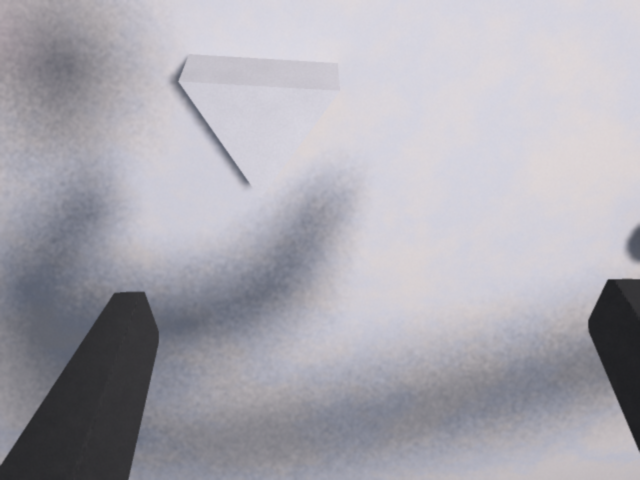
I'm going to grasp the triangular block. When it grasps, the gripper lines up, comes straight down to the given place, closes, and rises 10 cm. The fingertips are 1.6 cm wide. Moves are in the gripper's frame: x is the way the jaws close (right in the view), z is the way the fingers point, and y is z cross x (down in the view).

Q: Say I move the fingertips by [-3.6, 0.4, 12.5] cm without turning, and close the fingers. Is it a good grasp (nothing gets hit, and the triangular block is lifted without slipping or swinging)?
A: Yes

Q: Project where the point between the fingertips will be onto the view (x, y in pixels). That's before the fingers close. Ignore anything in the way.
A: [250, 66]
